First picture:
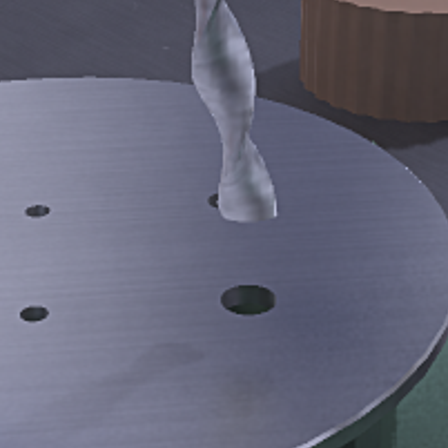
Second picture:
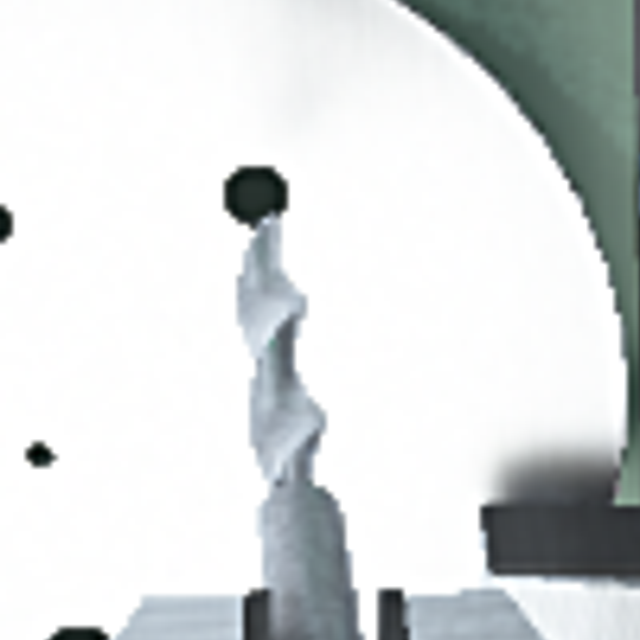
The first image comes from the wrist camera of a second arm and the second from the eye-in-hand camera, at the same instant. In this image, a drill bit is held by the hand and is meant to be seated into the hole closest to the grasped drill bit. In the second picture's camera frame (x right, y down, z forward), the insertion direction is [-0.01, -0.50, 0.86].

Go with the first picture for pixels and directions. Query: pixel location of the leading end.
(249, 214)
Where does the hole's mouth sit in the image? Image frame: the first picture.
(248, 299)
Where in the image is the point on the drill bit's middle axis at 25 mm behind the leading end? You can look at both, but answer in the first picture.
(213, 22)
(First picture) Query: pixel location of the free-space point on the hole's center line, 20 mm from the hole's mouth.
(249, 155)
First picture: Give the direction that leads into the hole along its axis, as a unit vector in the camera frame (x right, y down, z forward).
[0.00, 0.86, 0.51]
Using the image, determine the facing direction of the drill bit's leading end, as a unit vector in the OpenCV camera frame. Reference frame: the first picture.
[0.16, 0.81, 0.57]
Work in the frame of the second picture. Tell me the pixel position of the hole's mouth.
(255, 196)
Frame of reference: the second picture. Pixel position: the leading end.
(265, 245)
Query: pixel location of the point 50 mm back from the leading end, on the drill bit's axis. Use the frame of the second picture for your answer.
(311, 608)
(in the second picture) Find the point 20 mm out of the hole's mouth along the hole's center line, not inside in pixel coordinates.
(250, 275)
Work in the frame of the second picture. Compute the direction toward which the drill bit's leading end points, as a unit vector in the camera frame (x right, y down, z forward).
[-0.09, -0.63, 0.77]
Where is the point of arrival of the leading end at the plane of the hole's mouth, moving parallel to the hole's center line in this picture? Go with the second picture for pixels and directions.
(268, 196)
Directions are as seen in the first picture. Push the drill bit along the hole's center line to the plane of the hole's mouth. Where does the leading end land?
(248, 305)
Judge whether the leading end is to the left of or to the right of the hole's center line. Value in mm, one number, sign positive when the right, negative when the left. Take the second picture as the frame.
1.2
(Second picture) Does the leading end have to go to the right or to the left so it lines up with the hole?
left
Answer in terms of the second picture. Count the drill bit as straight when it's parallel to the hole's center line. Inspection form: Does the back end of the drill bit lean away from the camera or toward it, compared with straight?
The back end leans 9.0° away from the camera.
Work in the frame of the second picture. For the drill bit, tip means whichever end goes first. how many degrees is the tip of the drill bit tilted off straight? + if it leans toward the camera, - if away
+9.0°
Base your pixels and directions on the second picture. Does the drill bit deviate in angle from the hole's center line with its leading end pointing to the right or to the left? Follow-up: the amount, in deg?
left, 5.4°
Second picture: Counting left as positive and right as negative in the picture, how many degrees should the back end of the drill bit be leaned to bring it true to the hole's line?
5.4°
